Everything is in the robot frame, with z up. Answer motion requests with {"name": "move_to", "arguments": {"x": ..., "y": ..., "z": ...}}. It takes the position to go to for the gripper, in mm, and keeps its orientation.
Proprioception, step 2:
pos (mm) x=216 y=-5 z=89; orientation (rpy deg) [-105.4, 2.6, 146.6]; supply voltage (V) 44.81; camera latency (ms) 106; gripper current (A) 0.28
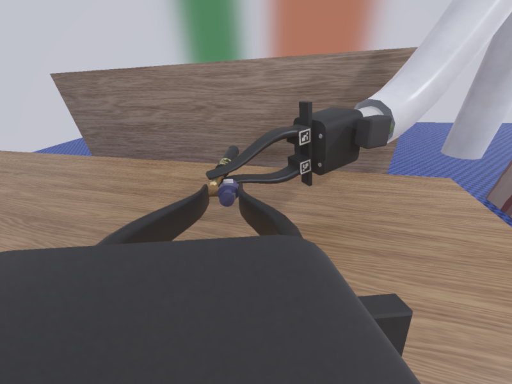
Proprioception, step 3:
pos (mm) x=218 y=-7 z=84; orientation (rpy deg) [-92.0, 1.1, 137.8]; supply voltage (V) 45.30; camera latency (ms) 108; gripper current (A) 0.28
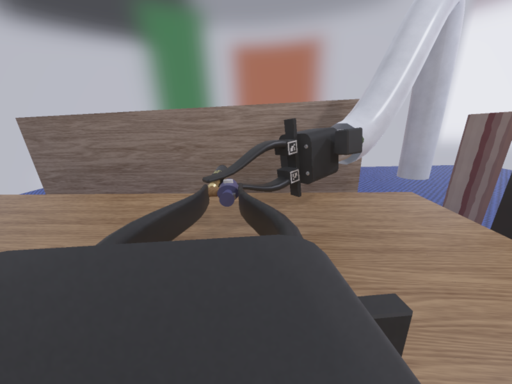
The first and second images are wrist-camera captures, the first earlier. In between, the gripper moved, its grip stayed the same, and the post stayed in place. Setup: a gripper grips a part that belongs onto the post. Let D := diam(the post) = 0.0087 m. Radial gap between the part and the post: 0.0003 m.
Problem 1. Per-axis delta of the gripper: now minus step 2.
x=2 y=-2 z=-5

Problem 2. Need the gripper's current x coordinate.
218 mm

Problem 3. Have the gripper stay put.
{"name": "move_to", "arguments": {"x": 218, "y": -7, "z": 84}}
